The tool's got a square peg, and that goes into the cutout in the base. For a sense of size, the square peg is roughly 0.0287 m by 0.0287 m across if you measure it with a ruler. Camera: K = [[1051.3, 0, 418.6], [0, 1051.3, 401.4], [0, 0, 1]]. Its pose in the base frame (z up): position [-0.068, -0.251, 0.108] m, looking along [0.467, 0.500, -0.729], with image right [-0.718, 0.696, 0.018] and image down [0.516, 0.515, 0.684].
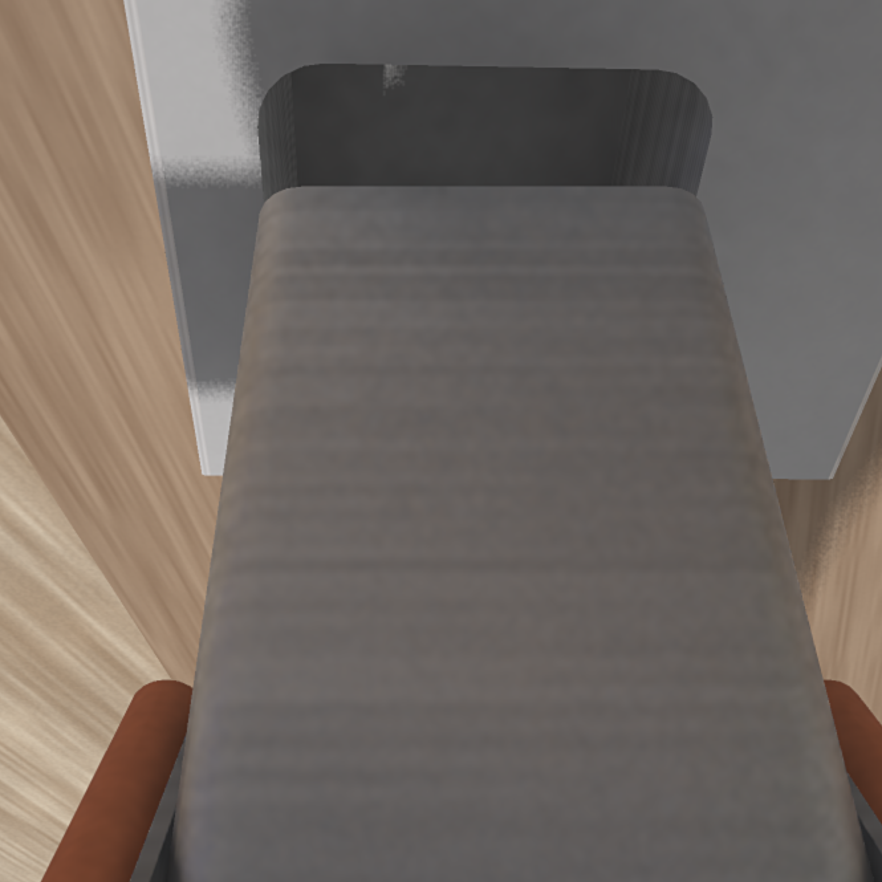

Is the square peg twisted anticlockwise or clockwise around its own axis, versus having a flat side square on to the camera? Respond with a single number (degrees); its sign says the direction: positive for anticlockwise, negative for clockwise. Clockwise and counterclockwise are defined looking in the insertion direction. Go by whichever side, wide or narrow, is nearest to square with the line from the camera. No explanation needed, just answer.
-4

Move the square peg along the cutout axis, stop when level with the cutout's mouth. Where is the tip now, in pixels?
(468, 262)

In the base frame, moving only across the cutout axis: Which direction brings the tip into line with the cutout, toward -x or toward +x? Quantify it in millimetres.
-x, 0.4 mm

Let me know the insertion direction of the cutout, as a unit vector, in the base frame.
[0.00, 0.00, -1.00]

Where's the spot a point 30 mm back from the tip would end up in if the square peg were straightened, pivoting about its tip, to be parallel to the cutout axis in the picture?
(506, 688)

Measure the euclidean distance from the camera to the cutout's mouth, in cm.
8.4 cm

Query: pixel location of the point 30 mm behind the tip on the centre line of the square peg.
(491, 726)

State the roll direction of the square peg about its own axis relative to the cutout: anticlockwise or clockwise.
Anticlockwise

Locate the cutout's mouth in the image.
(475, 261)

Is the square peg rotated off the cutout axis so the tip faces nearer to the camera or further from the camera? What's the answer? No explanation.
Nearer

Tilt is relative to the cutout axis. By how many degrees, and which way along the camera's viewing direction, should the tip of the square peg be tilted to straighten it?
8° away from the camera

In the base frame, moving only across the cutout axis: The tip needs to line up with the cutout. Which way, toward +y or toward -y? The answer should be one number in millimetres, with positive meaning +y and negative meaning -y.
0.4

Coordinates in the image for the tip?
(474, 328)

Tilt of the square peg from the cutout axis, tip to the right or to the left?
Right

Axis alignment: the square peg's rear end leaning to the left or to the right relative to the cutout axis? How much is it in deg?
Left, 2°

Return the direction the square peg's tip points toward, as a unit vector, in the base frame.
[-0.11, -0.09, -0.99]
